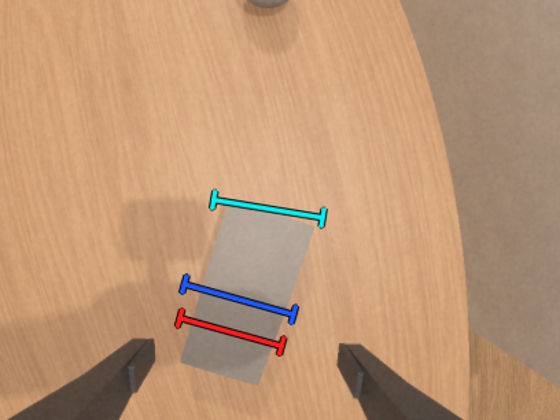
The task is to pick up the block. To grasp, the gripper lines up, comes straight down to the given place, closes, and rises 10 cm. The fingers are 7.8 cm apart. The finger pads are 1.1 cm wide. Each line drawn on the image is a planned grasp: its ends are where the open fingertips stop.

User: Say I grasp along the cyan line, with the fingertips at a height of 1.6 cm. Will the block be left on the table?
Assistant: Yes.
